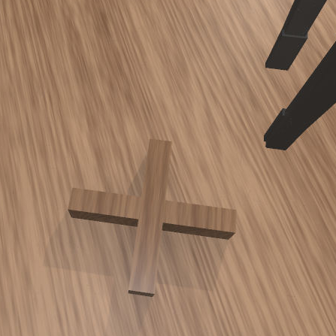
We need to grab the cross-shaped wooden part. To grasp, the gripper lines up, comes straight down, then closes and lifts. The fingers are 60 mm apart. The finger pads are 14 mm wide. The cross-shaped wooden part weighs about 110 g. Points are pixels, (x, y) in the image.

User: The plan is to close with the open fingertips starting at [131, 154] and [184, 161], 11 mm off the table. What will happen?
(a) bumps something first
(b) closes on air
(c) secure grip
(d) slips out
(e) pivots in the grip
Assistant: c
